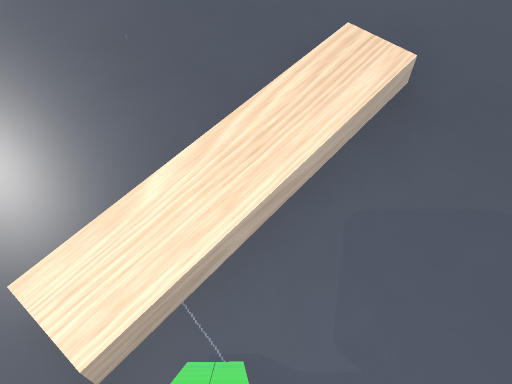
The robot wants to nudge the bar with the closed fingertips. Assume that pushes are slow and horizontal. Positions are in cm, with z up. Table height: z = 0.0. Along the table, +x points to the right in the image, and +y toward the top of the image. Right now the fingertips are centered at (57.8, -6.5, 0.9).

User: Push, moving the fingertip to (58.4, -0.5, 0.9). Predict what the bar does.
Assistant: It slides, and turns clockwise by about 10° (seen from above).
